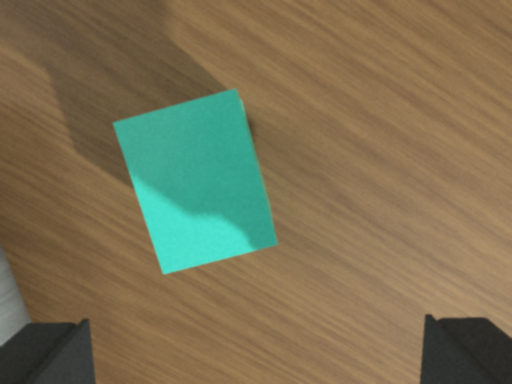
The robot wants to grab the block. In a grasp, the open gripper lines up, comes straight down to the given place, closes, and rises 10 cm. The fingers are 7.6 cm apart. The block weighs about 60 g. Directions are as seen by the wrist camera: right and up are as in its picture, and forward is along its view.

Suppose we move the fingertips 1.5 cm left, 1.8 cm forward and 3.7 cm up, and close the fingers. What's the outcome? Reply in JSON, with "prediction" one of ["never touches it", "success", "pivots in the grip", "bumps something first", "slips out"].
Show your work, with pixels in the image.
Open fingertips: (67, 196) and (337, 193)
Their height above the table: 4.2 cm
Way in: clear.
The fingers overlap it by 0.6 cm from their tips.
Width at the pads: 3.8 cm
Once gripped, the pads press on it head-on.
Weight: about 60 g
Center of mass: (209, 174), 0.3 cm horizontally from the middle of where it's gripped
The pads can hold that.
Answer: {"prediction": "success"}
